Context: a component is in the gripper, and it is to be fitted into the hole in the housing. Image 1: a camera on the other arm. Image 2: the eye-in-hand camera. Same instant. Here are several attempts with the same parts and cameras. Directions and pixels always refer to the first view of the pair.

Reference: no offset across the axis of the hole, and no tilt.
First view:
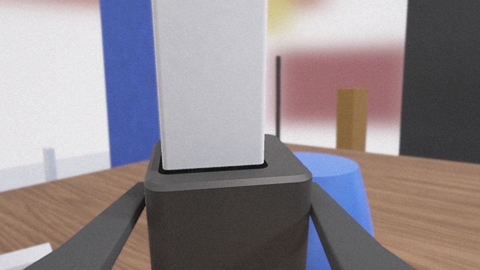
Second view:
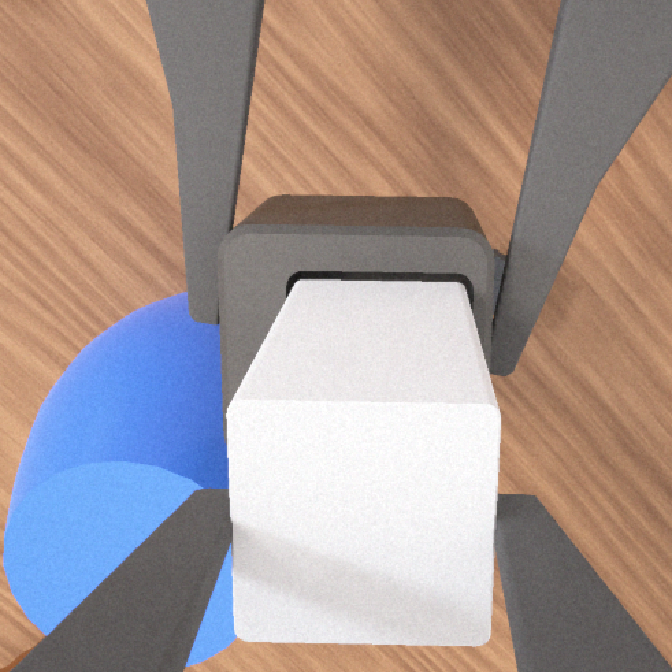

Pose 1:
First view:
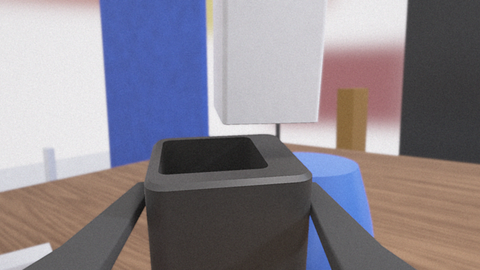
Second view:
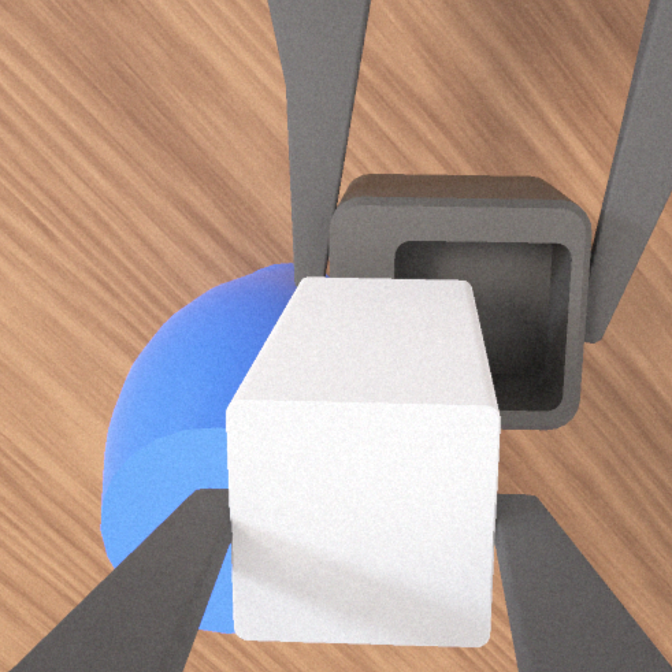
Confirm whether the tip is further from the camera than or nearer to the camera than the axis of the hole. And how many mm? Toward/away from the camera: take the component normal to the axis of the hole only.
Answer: further, 7 mm

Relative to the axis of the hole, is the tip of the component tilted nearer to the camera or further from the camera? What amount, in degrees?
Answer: nearer, 1°

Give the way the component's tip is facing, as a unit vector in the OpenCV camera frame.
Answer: [-0.02, 0.96, 0.27]

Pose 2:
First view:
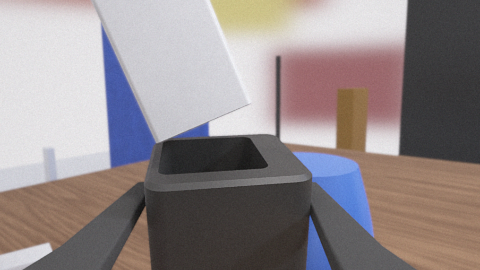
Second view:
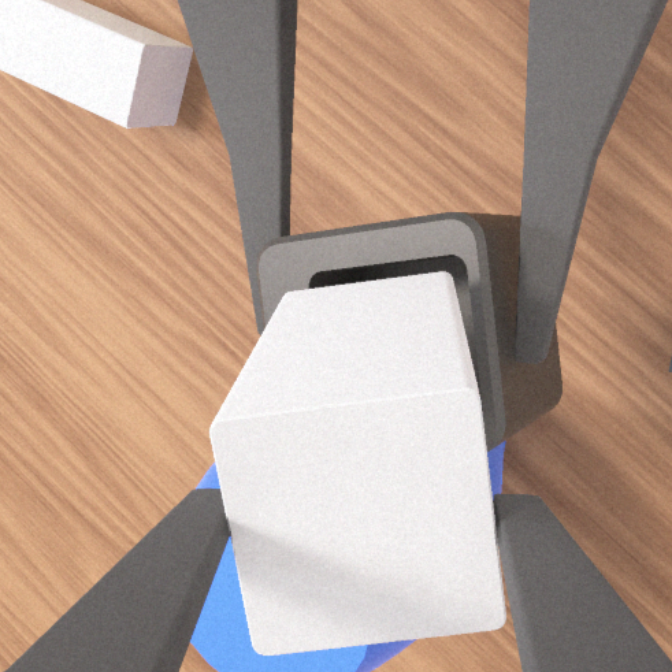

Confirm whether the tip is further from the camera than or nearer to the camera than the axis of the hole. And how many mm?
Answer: further, 1 mm

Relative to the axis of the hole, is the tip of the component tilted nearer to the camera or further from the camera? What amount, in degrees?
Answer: nearer, 11°

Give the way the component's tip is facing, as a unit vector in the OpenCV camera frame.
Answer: [0.39, 0.91, 0.12]

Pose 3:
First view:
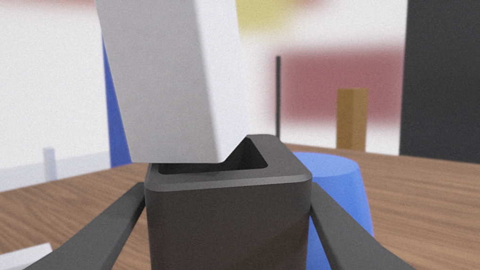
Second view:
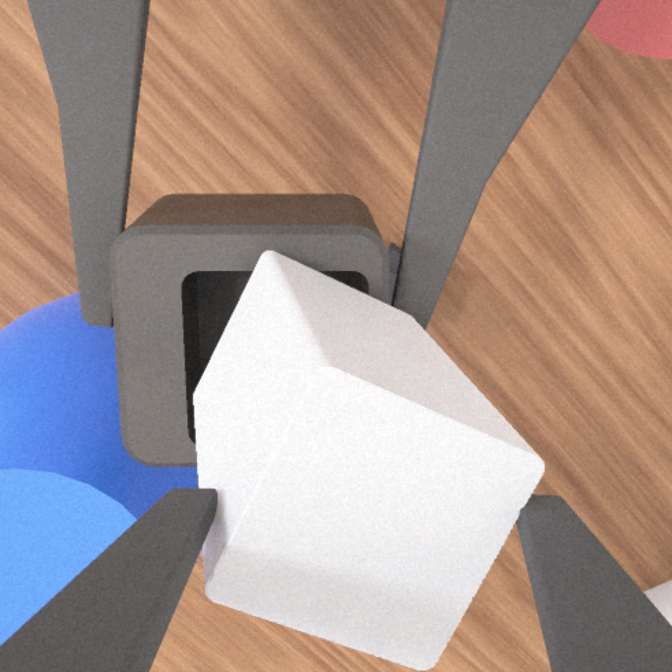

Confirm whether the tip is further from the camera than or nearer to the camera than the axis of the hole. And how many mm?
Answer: nearer, 2 mm

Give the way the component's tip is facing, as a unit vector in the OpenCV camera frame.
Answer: [0.12, 0.95, 0.29]
